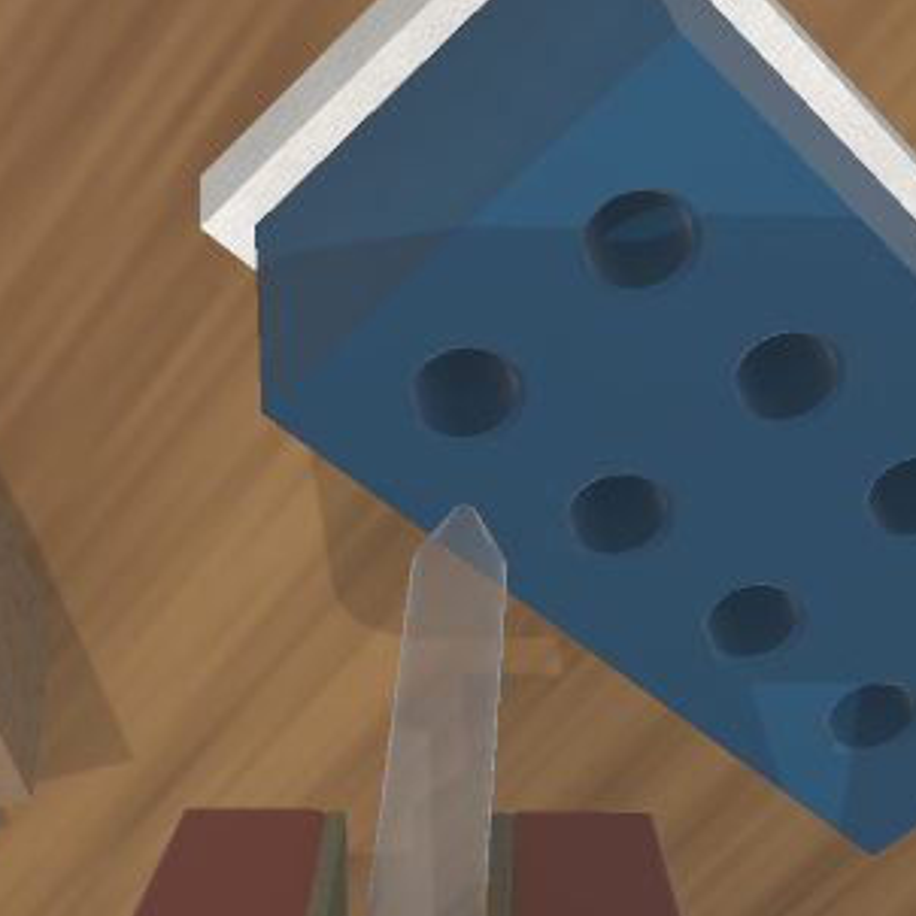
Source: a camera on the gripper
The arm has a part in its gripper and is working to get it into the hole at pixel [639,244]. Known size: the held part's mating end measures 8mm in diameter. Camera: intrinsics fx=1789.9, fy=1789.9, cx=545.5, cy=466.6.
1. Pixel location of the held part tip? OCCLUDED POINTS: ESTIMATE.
(464, 512)
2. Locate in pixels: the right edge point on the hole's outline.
(693, 229)
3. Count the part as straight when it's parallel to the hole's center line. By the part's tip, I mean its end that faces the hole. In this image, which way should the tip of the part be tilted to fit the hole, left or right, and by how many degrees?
Left, 11 degrees
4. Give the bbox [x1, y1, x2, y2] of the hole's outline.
[584, 194, 694, 292]
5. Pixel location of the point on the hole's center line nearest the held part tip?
(659, 296)
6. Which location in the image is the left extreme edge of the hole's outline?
(585, 259)
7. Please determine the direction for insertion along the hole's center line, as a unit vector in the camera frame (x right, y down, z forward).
[-0.15, -0.59, 0.80]
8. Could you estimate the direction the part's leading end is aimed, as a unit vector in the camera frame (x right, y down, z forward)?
[0.03, -0.64, 0.77]
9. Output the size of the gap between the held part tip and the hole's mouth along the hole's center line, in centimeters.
0.87 cm
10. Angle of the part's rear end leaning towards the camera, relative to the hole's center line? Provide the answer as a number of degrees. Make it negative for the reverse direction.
-1
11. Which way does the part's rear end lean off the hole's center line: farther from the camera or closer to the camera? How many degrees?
Farther, 1 degree
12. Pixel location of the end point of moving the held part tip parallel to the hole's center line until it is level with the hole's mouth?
(454, 455)
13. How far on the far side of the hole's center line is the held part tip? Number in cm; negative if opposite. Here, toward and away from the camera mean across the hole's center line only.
1.63
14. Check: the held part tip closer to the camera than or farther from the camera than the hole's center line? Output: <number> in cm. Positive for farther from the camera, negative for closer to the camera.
1.63
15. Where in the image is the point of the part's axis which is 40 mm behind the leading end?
(428, 888)
